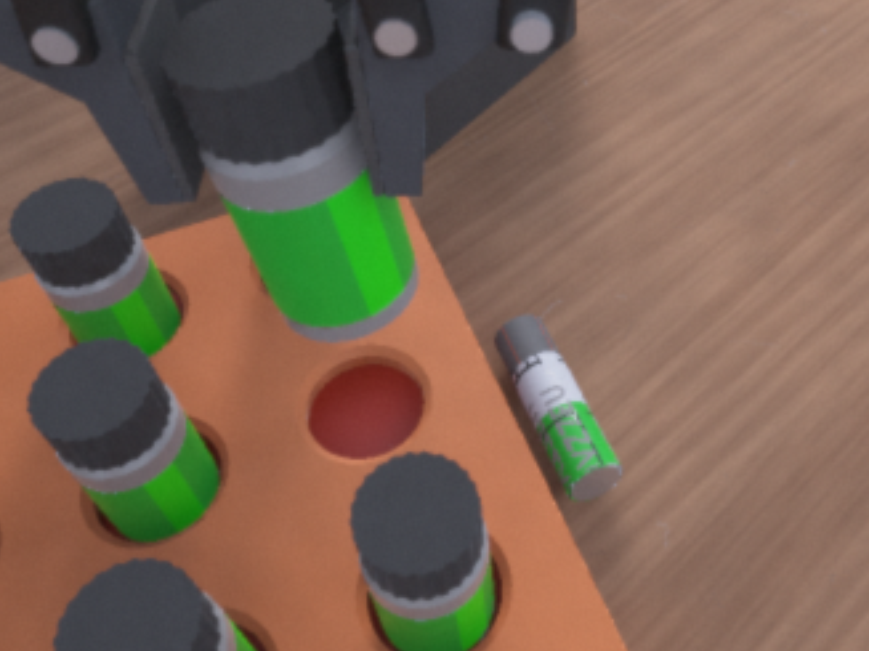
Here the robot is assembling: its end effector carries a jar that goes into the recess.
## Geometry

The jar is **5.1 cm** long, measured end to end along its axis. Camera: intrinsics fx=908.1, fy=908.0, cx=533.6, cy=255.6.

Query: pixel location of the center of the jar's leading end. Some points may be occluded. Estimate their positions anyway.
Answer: [351, 292]
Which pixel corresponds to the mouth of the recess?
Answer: [364, 401]
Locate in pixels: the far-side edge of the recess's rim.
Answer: [351, 354]
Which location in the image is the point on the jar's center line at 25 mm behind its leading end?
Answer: [307, 183]
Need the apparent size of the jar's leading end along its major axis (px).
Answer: 119
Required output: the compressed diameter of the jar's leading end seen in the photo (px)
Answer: 85
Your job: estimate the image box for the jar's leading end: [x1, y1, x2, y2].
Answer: [294, 249, 409, 339]
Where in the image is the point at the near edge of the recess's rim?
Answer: [377, 452]
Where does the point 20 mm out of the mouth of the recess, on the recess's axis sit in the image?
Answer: [351, 354]
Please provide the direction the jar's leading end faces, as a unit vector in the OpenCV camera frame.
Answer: [0.11, 0.67, 0.74]
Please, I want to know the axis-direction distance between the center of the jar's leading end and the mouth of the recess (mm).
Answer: 64.0
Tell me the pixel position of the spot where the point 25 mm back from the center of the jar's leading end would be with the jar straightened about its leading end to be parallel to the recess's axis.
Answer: [325, 189]
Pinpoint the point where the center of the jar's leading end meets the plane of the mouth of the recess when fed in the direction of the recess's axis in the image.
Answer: [395, 466]
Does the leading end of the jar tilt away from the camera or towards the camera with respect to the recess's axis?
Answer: Towards
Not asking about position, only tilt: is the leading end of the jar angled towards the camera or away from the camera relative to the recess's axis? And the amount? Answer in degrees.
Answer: 5° towards
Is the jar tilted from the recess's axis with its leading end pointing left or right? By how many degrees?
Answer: 5° right
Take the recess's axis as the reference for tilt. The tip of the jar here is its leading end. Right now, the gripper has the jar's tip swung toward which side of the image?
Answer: Right
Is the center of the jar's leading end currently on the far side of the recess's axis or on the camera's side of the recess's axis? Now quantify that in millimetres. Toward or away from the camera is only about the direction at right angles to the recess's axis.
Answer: 18.5 mm to the camera's side
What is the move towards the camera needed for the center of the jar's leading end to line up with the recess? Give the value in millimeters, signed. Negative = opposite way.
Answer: -18.5
